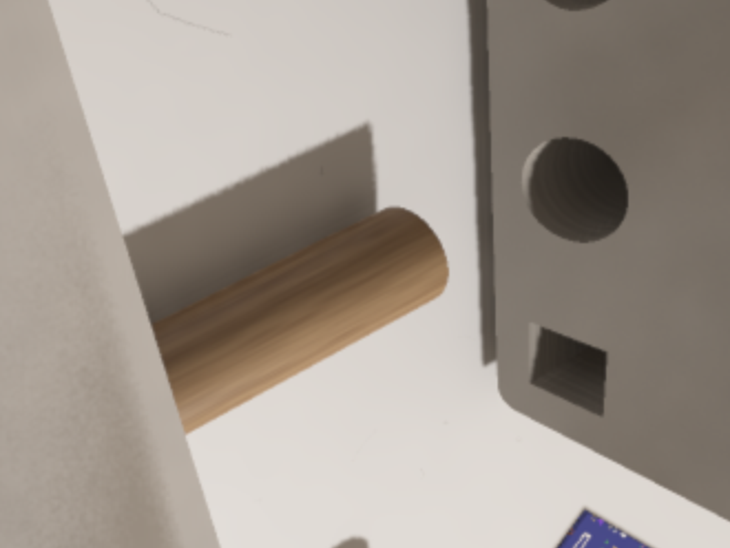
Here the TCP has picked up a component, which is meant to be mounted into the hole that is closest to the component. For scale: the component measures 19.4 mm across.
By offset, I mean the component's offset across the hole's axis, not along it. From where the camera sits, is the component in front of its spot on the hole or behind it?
behind

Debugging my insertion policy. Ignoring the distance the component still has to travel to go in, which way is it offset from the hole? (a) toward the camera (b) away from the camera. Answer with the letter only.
b

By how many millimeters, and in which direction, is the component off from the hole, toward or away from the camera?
12.1 mm away from the camera
